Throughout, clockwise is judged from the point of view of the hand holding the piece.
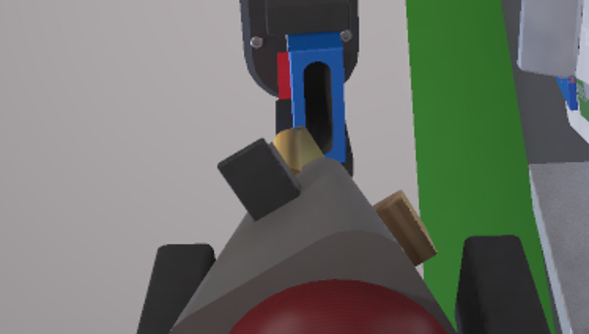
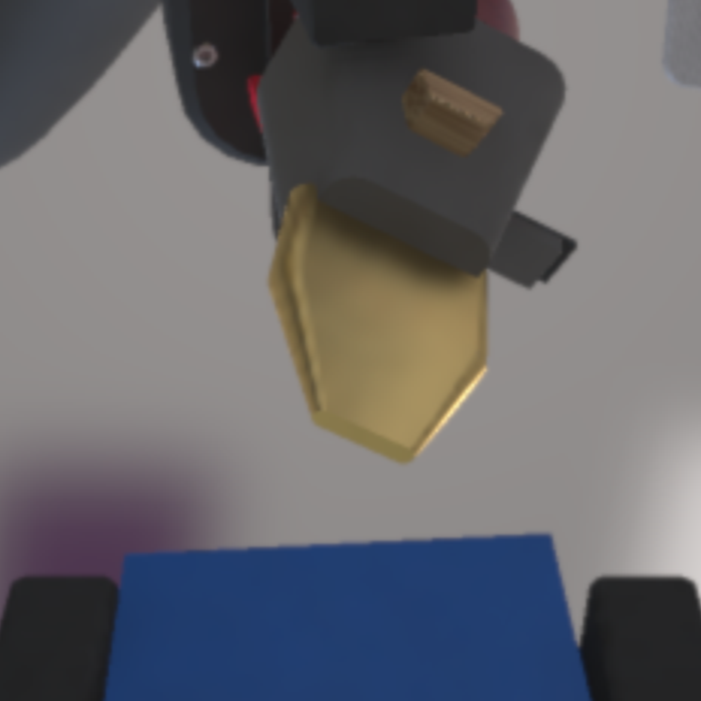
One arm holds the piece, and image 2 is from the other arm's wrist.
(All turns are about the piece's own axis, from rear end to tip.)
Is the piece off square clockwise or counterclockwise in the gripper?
Counterclockwise

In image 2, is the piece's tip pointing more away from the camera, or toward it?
Toward
